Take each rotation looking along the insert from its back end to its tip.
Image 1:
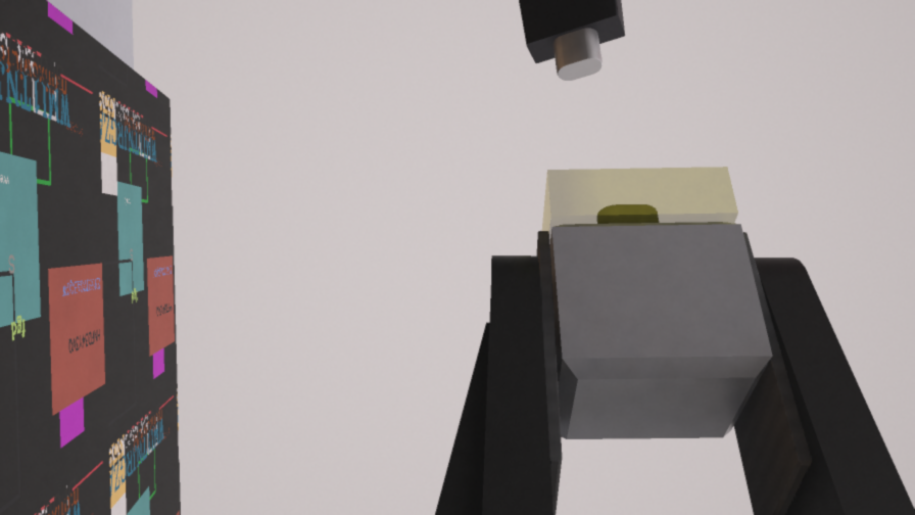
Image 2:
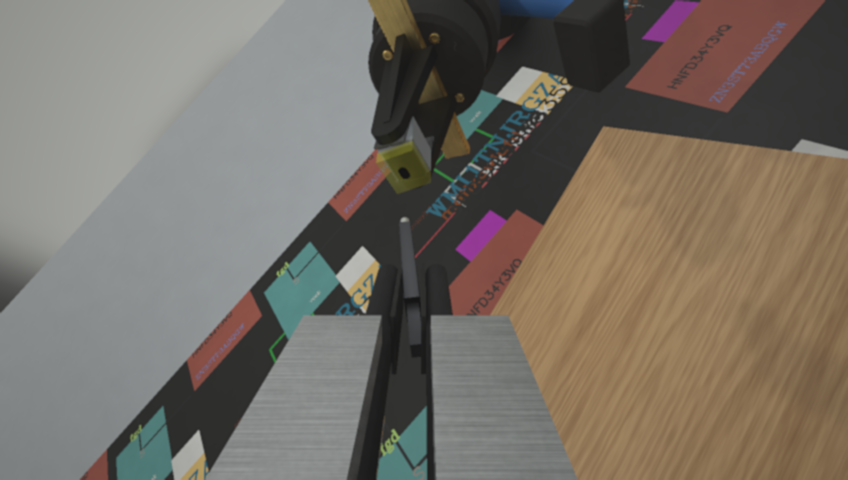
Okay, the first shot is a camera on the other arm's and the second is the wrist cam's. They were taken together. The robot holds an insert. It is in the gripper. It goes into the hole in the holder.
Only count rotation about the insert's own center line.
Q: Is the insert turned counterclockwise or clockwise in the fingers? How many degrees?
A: counterclockwise, 2°
